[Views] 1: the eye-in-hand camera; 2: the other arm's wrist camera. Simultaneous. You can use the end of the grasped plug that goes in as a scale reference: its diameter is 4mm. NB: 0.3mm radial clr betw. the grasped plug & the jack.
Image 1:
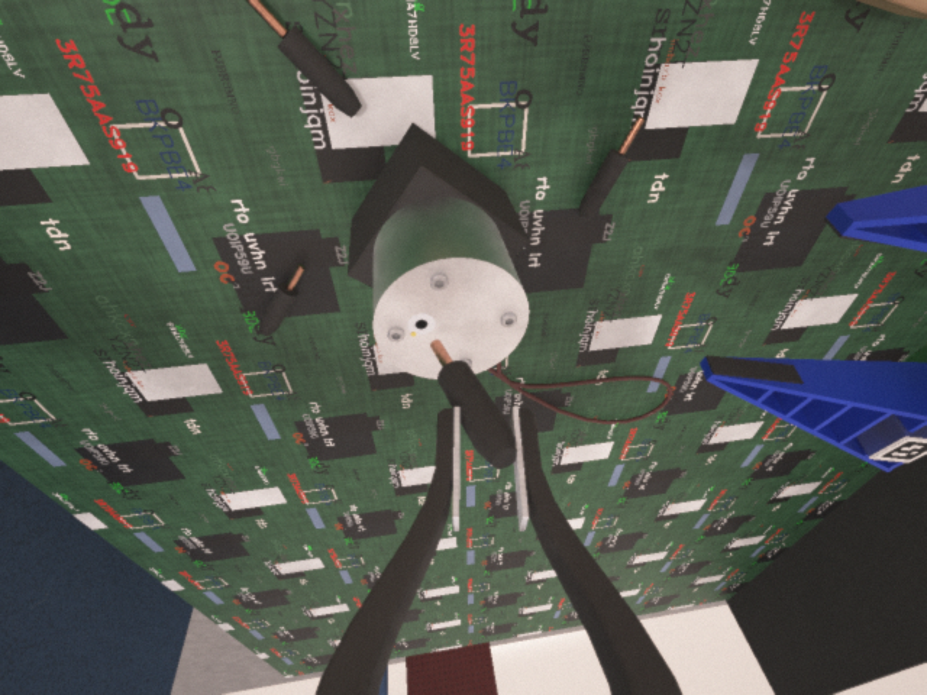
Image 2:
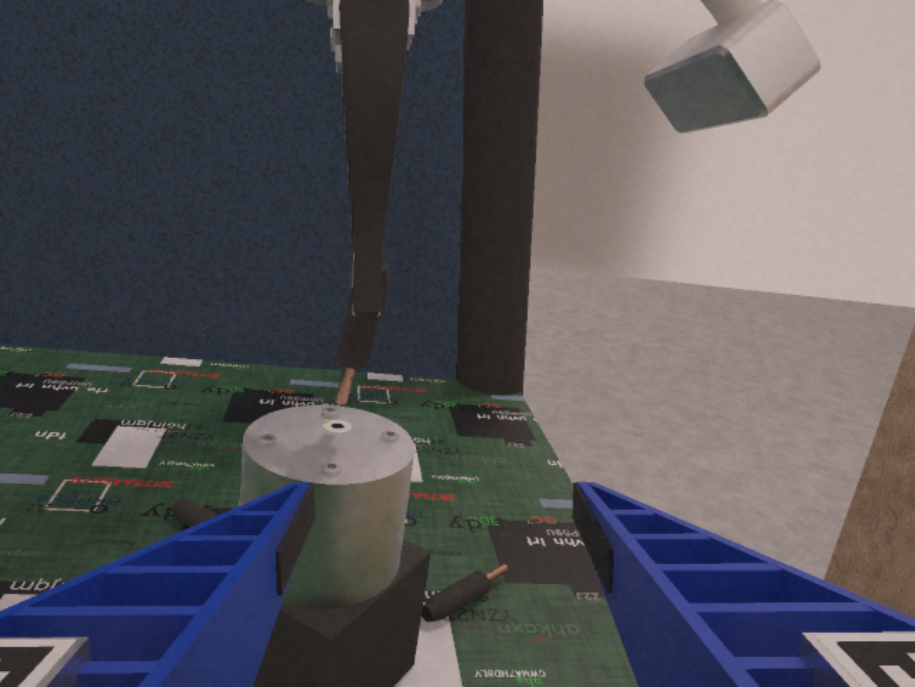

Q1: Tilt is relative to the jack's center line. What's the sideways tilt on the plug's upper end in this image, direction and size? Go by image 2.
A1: Right, 7°

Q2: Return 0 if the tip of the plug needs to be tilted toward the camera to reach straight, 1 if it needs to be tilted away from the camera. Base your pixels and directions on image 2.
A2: 0

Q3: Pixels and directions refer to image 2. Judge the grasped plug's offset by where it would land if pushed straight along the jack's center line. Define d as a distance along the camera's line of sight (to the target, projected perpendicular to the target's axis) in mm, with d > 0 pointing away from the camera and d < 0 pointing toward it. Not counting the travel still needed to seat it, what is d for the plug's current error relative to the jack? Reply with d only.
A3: -3.8

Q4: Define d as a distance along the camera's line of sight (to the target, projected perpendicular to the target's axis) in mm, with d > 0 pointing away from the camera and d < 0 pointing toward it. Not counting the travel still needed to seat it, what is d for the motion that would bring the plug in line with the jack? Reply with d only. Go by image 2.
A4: 3.8
